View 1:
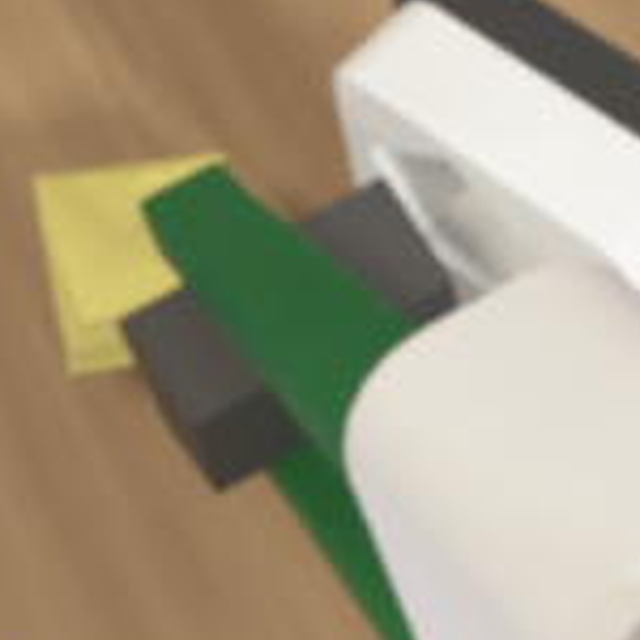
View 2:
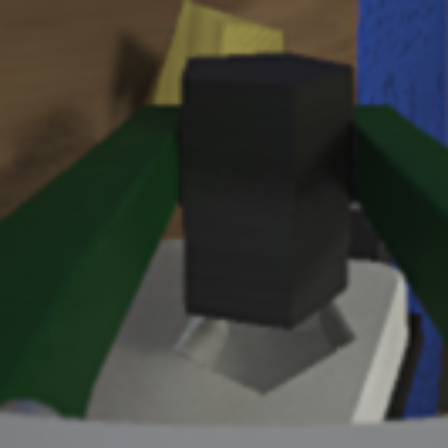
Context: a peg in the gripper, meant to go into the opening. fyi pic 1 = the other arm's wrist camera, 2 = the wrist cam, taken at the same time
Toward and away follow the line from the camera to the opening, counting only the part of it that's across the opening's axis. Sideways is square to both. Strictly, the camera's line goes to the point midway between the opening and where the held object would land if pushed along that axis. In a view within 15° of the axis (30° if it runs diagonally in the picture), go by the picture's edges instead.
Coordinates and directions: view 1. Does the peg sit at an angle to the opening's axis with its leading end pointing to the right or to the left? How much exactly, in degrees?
right, 16 deg
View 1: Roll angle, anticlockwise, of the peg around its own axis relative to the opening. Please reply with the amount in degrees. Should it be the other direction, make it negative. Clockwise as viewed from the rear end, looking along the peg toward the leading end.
22
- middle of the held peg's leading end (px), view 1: (414, 259)
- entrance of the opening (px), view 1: (456, 225)
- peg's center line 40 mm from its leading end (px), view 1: (183, 386)
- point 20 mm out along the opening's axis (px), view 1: (368, 314)
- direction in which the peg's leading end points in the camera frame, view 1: [0.83, -0.46, 0.32]
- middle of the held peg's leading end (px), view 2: (259, 291)
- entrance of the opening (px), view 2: (264, 326)
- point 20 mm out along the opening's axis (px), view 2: (251, 248)
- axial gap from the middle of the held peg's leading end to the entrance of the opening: 8.4 mm
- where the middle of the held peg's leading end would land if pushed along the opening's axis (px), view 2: (265, 321)
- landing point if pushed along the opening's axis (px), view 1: (450, 222)
